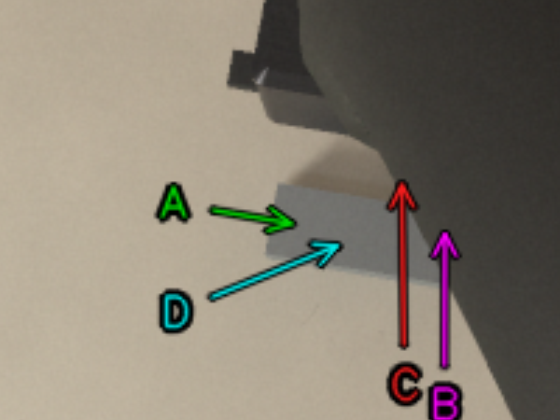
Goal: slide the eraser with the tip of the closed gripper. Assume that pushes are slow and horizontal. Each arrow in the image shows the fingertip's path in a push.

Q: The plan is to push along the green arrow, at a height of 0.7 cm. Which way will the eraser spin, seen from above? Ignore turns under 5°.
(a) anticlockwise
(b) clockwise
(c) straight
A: c
